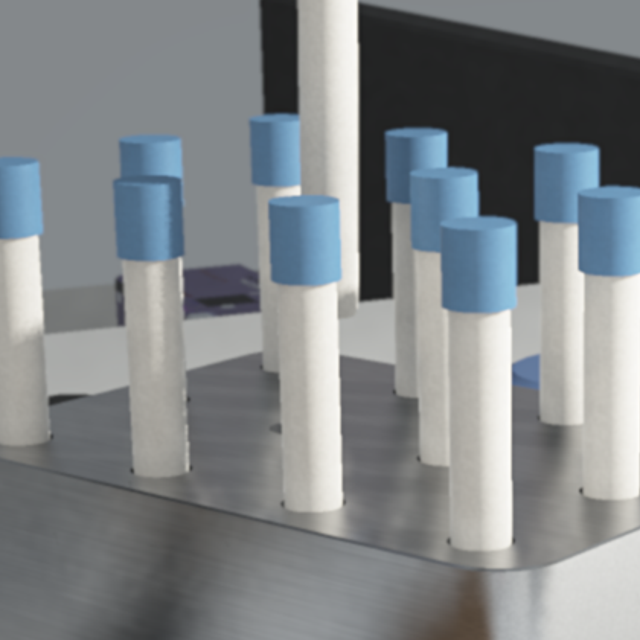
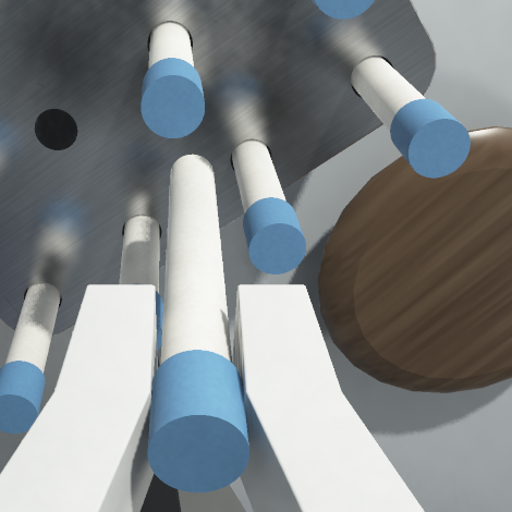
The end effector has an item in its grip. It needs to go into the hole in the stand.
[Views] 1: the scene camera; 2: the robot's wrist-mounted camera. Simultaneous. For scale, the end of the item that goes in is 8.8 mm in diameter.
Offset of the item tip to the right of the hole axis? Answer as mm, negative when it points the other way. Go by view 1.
6
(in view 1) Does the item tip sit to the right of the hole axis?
Yes
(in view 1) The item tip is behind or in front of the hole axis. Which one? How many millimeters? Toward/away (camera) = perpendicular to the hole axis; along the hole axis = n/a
In front, 30 mm
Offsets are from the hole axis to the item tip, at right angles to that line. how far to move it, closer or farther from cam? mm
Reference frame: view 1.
farther, 30 mm
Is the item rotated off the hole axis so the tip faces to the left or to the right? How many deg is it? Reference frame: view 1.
Left, 1°
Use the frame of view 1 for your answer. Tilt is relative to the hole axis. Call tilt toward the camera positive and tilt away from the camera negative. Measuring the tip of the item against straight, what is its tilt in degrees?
+2°
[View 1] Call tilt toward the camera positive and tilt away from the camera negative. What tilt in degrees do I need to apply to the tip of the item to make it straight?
-2°
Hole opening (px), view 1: (298, 427)
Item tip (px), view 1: (329, 314)
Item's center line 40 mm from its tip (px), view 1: (327, 52)
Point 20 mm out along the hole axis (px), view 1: (294, 312)
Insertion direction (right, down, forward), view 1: [0.00, 0.95, 0.30]
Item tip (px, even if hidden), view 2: (192, 173)
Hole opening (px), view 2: (56, 129)
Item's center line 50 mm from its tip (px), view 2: (194, 296)
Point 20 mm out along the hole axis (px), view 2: (44, 161)
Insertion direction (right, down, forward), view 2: [-0.03, -0.51, 0.86]
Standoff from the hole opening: 26 mm
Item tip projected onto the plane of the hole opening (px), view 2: (188, 132)
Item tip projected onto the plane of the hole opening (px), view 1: (334, 474)
